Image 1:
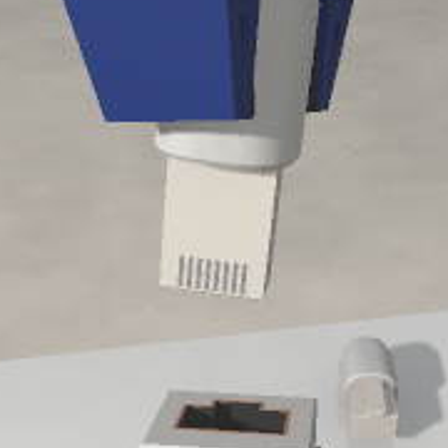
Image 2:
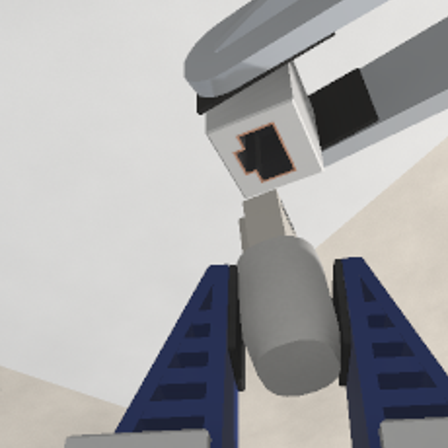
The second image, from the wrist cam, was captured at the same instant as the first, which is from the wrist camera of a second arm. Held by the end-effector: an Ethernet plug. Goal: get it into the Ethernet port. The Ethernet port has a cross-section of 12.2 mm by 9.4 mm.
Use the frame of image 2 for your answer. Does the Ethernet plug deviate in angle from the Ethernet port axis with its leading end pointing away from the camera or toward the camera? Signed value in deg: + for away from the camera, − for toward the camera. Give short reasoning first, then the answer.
Leading end at (270, 217)
30 mm back along its center line: (292, 335)
If it were straight, that would be at (281, 350)
The difference has a component of 12.4 px toward the camera
At about 3.62 px/mm, that's 12.4 / 3.62 = 3.4 mm
Its tail end leans asin(3.4 / 30) = 7° that way, so its leading end points away from the camera
Answer: 7
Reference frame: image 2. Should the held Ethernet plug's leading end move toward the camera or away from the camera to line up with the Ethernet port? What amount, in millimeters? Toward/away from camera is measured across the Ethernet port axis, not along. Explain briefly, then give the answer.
Image 2: leading end at (270, 217), Ethernet port at (267, 153)
Image 1: leading end at (215, 284), Ethernet port at (233, 419)
Let g be the gap along the axis, d the offset away from image 2's camera, and s the offset to the right in image 2
s ≈ -0.5 mm
In image 2 it looks 11.7 mm out along the axis: 0.61 g + 0.79 d = 11.7
In image 1 it looks 15.2 mm out along the axis: 0.93 g + 0.15 d - 0.33 s = 15.2
Solving: g = 15.7 mm, d = 2.7 mm
Answer: toward, 2.7 mm
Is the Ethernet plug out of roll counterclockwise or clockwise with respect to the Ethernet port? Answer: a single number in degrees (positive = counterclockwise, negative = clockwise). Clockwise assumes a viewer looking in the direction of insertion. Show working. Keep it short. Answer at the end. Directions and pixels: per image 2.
Across its leading end, its midline runs from (248, 225) to (291, 209)
Matched to the Ethernet port, that would run from (249, 226) to (291, 208)
So it's rolled about 2° clockwise
Answer: -2
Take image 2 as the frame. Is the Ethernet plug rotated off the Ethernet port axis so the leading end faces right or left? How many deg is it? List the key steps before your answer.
Leading end at (270, 217)
30 mm back along its center line: (292, 335)
If it were straight, that would be at (281, 350)
The difference has a component of 12.3 px right
At about 6.49 px/mm, that's 12.3 / 6.49 = 1.9 mm
Its tail end leans asin(1.9 / 30) = 4° that way, so its leading end points left
Answer: left, 4°
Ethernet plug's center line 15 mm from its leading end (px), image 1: (227, 152)
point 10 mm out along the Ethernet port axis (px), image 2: (270, 186)
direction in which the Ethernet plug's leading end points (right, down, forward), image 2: [-0.12, -0.69, 0.71]
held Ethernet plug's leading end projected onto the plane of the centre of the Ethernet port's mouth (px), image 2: (265, 164)
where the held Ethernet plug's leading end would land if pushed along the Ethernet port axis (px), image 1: (214, 414)
